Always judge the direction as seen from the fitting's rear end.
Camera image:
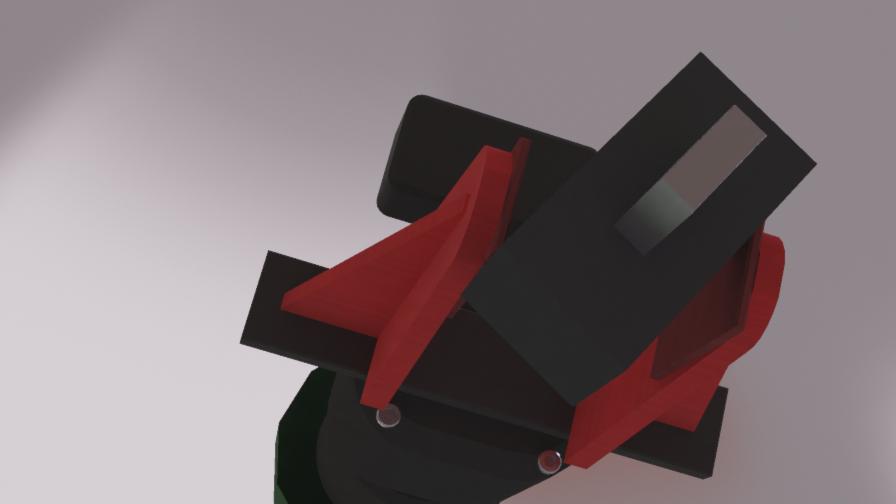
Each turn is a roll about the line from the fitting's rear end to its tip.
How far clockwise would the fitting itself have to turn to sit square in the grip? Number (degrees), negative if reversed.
+29
